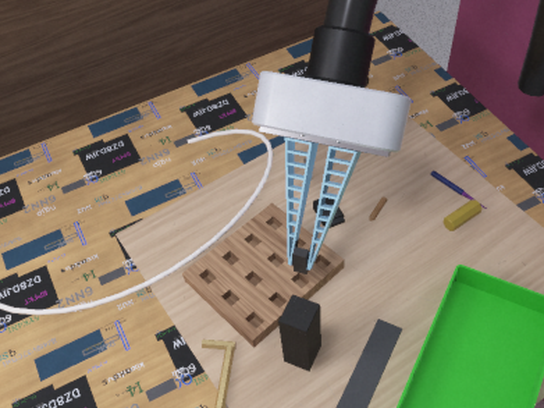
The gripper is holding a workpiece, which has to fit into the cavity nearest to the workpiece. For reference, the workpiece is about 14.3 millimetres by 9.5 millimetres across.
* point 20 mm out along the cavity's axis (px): (299, 270)
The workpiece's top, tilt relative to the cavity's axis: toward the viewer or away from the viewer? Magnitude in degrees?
0.0°
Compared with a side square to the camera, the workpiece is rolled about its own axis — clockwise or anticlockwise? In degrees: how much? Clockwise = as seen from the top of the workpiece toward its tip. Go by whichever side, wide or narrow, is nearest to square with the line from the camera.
Hard to tell from this view: somewhere between 27.0° clockwise and 1.0° anticlockwise. A closer look or another angle would help.
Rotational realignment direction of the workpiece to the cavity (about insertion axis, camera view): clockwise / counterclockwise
clockwise
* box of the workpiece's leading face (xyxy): [294, 264, 309, 274]
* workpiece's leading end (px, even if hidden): (301, 269)
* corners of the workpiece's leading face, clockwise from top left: (296, 264), (309, 267), (306, 274), (294, 271)
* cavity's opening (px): (300, 280)
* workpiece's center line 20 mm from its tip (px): (301, 258)
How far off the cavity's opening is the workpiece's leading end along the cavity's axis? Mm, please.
Hard to tell at this size: about 0 to 44 mm. A closer look would help.
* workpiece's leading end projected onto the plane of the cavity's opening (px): (302, 278)
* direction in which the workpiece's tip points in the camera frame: [0.06, 0.59, 0.81]
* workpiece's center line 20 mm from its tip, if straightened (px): (301, 258)
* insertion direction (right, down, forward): [0.06, 0.59, 0.81]
